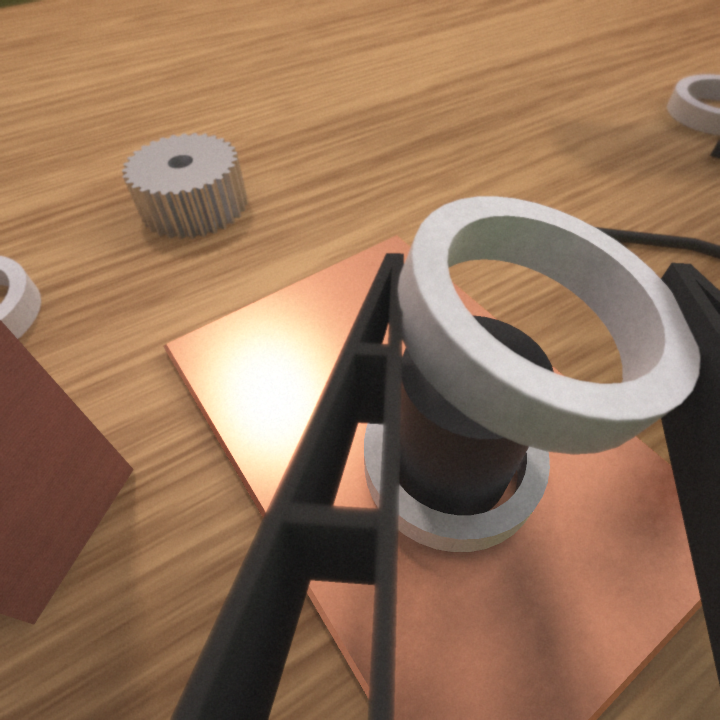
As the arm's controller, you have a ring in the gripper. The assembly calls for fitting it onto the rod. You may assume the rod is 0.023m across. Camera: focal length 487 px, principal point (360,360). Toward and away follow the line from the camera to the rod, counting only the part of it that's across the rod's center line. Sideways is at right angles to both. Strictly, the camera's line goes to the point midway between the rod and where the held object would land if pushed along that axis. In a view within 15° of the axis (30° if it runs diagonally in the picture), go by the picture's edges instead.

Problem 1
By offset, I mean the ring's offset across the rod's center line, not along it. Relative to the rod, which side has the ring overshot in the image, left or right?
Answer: Right
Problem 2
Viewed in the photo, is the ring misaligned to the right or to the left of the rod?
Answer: Right
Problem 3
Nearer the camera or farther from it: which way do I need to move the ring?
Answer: Farther from it.
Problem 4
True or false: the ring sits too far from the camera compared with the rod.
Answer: False
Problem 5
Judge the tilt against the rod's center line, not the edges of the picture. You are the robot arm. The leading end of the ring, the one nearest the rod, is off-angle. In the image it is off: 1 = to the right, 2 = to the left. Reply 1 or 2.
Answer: 2
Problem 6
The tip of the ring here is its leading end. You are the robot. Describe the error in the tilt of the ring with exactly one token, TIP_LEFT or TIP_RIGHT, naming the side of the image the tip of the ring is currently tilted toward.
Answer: TIP_LEFT
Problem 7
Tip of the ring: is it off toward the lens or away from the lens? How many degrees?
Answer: Toward the lens, 6°
